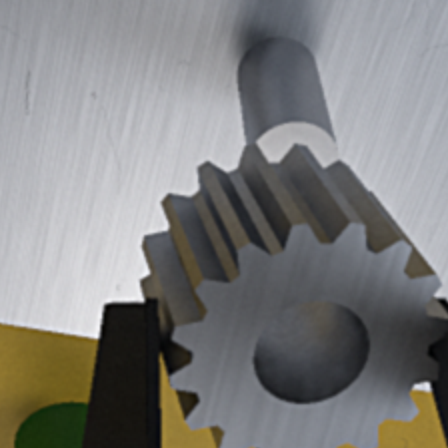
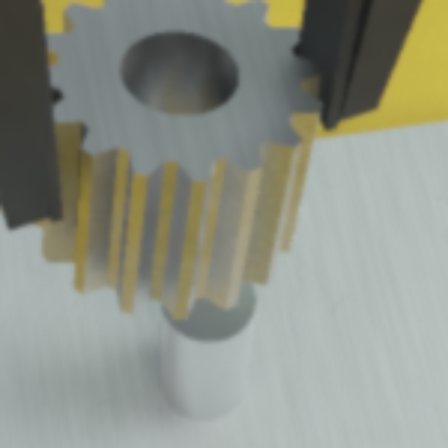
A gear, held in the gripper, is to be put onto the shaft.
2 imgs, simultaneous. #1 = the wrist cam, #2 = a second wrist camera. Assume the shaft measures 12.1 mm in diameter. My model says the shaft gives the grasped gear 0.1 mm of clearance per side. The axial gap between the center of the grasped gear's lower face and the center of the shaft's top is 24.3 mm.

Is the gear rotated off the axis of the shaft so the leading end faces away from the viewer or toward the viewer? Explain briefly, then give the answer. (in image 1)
If it were straight, the gear would be seen about 36° from end-on
It's seen about 29° from end-on
Its rear end leans 36 - 29 = 7° toward the viewer, so its leading end points away from the viewer
=> Away
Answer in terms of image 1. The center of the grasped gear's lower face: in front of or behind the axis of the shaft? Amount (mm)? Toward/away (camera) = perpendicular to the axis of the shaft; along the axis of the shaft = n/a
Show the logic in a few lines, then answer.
Image 1: leading end at (263, 261), shaft at (293, 162)
Image 2: leading end at (163, 213), shaft at (208, 299)
Let g be the gap along the axis, d the offset away from image 1's camera, and s the offset to the right in image 1
s ≈ -5.8 mm
In image 1 it looks 10.8 mm out along the axis: 0.52 g + 0.85 d + 0.03 s = 10.8
In image 2 it looks 9.2 mm out along the axis: 0.45 g - 0.71 d + 0.54 s = 9.2
Solving: g = 24.3 mm, d = -2.0 mm
=> In front, 2.0 mm
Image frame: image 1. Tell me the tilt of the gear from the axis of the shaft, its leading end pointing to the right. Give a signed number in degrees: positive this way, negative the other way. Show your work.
Leading end at (263, 261)
20 mm back along its center line: (306, 343)
If it were straight, that would be at (278, 369)
The difference has a component of 32.2 px to the right
At about 9.56 px/mm, that's 32.2 / 9.56 = 3.4 mm
Its rear end leans asin(3.4 / 20) = 10° that way, so its leading end points to the left
=> -10
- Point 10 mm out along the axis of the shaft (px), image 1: (301, 202)
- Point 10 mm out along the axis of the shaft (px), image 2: (211, 262)
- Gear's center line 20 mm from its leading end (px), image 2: (178, 87)
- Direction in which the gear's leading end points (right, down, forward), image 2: [-0.08, 0.63, 0.77]
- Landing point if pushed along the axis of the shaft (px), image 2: (161, 309)
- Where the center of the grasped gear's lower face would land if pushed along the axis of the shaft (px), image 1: (249, 156)
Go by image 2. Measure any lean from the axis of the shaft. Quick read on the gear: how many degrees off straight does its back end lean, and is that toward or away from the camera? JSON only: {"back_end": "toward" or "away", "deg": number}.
{"back_end": "away", "deg": 12}
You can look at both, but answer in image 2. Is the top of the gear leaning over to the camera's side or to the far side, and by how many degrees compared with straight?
To the far side, 12 degrees.
